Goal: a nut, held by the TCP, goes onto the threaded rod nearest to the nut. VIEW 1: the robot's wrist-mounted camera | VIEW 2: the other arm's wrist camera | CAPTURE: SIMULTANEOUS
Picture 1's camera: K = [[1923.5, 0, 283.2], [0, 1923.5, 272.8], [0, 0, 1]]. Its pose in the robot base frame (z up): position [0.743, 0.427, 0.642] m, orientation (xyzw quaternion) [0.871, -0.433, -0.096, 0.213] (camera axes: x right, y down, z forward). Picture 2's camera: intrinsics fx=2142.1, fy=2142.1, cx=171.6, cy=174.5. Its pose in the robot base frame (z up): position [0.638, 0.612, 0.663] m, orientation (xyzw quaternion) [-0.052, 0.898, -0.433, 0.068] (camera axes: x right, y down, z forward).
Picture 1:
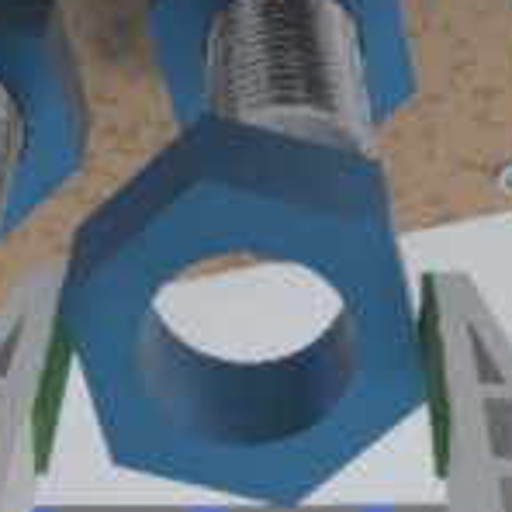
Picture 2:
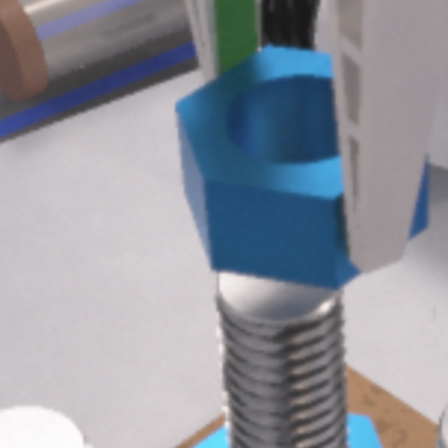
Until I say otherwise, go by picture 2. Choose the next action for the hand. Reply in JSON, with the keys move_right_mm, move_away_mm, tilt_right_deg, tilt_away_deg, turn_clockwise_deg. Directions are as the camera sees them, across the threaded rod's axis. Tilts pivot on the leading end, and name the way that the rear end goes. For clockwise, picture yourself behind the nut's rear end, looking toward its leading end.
{"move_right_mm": -4.4, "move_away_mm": 2.9, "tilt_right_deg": 0, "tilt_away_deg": 1, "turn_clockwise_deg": 0}
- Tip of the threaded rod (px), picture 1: (290,189)
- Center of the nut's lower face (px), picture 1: (248,272)
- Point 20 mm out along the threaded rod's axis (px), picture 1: (294,271)
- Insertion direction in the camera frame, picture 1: [-0.02, -0.45, 0.89]
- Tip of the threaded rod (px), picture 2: (278,279)
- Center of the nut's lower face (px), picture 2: (304,210)
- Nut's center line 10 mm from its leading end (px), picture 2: (301,157)
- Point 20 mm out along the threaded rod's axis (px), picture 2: (272,176)
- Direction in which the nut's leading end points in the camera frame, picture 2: [0.09, 0.78, 0.62]
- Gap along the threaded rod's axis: 16 mm
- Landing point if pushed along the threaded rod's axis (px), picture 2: (308,290)
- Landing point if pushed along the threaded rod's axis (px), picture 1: (248,209)
